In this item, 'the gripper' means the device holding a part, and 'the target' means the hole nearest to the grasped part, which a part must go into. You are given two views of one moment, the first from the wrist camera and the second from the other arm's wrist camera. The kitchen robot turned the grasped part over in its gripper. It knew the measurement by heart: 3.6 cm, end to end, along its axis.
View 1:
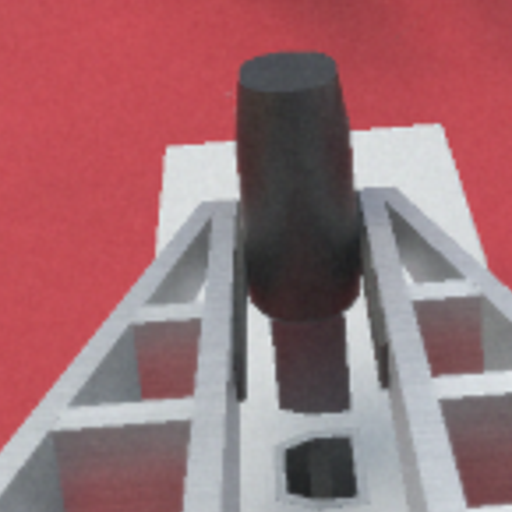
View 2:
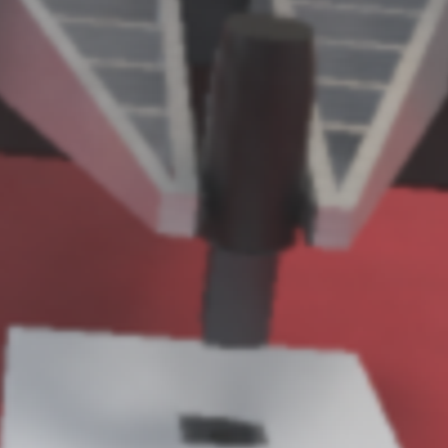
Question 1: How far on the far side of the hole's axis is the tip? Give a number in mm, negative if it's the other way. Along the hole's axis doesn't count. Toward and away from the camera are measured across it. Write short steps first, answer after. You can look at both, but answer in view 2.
View 2: tip at (233, 335), hole at (223, 432)
View 1: tip at (313, 390), hole at (319, 468)
Let g be the gap along the axis, d the offset away from view 2's camera, and s the offset to the right in view 2
s ≈ 0.0 mm
In view 2 it looks 10.8 mm out along the axis: 0.95 g + 0.32 d = 10.8
In view 1 it looks 7.5 mm out along the axis: 0.66 g - 0.74 d + 0.08 s = 7.5
Solving: g = 11.4 mm, d = 0.0 mm
=> 0.0
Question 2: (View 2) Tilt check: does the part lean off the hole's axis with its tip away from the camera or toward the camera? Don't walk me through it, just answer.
Away
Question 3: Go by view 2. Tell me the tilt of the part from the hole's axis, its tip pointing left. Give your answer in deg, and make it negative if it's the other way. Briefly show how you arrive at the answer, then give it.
Tip at (233, 335)
30 mm back along its center line: (264, 77)
If it were straight, that would be at (260, 69)
The difference has a component of 4.3 px right
At about 9.33 px/mm, that's 4.3 / 9.33 = 0.5 mm
Its back end leans asin(0.5 / 30) = 1° that way, so its tip points left
=> 1
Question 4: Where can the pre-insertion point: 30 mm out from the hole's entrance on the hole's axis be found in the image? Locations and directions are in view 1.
(301, 245)
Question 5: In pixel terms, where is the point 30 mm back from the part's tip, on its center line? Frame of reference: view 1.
(291, 125)
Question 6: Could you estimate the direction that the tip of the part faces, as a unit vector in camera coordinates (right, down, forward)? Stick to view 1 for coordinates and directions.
[0.08, 0.95, 0.32]
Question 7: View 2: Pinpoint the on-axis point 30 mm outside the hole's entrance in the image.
(250, 172)
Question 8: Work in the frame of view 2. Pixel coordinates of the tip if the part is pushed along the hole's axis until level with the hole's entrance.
(223, 432)
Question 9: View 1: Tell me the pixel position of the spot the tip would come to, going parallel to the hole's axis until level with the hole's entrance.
(319, 469)
